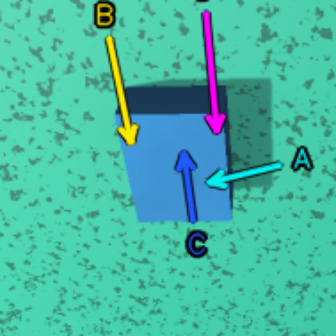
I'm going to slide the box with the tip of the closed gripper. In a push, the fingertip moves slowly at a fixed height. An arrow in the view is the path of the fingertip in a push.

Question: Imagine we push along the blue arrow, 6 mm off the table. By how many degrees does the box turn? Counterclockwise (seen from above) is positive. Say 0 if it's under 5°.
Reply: 0
